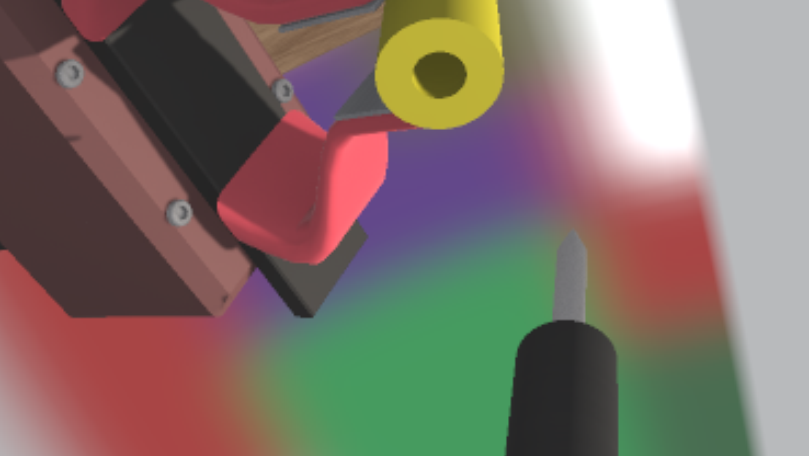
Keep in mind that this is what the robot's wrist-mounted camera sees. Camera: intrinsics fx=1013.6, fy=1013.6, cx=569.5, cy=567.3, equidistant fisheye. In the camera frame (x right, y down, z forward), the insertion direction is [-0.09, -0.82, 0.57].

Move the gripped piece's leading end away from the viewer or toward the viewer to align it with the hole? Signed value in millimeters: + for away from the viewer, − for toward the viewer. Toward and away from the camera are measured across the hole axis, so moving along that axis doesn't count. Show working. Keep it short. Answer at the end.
Tip at (573, 231), hole at (439, 75)
Gap along the axis ≈ 2.5 mm
Pushed straight in, it lands at (571, 221)
Its miss has a component of 158.4 px away from the viewer
Scale that way ≈ 6.01 px/mm
Offset = 158.4 / 6.01 = 26.4 mm
Answer: -26.4

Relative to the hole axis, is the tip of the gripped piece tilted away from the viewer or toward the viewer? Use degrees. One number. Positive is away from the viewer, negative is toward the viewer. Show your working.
Tip at (573, 231)
30 mm back along its center line: (566, 353)
If it were straight, that would be at (596, 371)
The difference has a component of 19.4 px toward the viewer
At about 5.85 px/mm, that's 19.4 / 5.85 = 3.3 mm
Its rear end leans asin(3.3 / 30) = 6° that way, so its tip points away from the viewer
Answer: 6

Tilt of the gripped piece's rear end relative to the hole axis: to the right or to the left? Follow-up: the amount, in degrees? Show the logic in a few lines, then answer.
Tip at (573, 231)
30 mm back along its center line: (566, 353)
If it were straight, that would be at (596, 371)
The difference has a component of 28.3 px to the left
At about 8.12 px/mm, that's 28.3 / 8.12 = 3.5 mm
Its rear end leans asin(3.5 / 30) = 7° that way, so its tip points to the right
Answer: left, 7°

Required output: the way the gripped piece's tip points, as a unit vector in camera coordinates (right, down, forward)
[0.03, -0.75, 0.66]

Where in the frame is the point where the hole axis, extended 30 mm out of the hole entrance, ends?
(438, 198)
